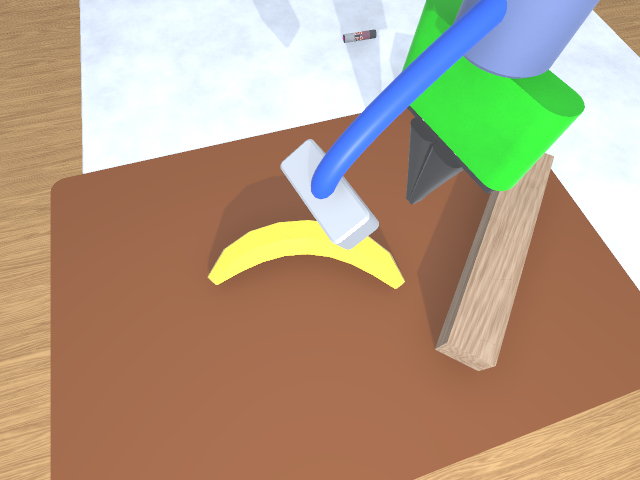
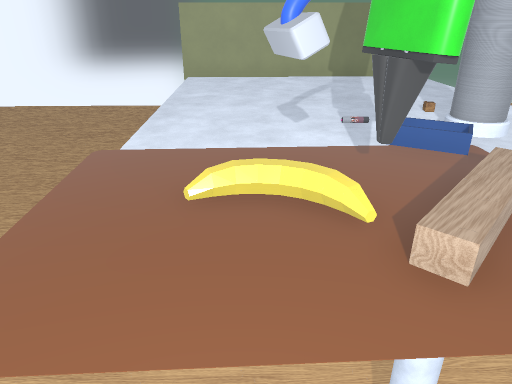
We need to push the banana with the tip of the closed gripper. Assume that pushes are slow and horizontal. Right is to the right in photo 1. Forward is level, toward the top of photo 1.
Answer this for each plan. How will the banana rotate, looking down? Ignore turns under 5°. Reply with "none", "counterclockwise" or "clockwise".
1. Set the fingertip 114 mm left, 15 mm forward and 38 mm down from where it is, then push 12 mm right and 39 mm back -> counterclockwise
